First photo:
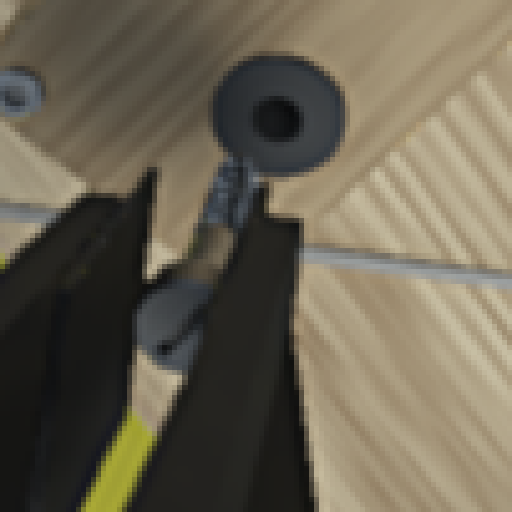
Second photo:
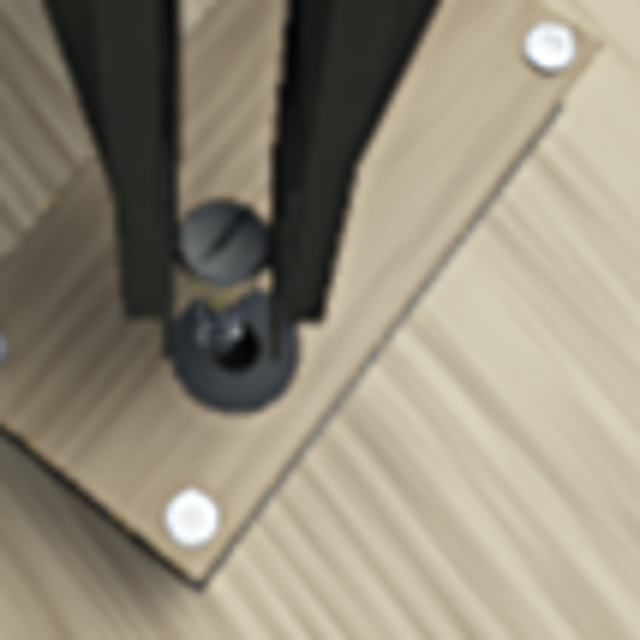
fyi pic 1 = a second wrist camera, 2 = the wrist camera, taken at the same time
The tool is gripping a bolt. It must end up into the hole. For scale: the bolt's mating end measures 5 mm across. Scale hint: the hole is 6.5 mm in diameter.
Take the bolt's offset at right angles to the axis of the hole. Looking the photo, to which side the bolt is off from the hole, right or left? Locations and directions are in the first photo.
Left
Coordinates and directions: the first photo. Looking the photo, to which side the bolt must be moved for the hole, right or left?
Right
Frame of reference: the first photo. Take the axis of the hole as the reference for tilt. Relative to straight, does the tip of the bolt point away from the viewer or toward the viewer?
away
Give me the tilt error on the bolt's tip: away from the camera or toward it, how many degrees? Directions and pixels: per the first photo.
Away from the camera, 8°
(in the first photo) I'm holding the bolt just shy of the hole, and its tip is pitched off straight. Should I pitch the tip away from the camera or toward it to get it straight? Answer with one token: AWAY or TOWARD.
TOWARD
